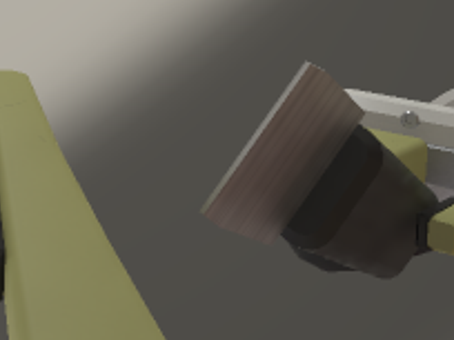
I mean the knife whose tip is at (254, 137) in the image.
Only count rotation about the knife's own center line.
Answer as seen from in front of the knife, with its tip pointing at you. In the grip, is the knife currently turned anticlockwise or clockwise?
clockwise
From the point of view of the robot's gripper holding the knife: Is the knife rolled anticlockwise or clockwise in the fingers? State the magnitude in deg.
24.8° anticlockwise
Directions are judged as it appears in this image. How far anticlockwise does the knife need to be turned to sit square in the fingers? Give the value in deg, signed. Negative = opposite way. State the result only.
24.8
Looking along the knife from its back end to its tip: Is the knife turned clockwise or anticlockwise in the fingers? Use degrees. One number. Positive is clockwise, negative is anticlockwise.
-24.8
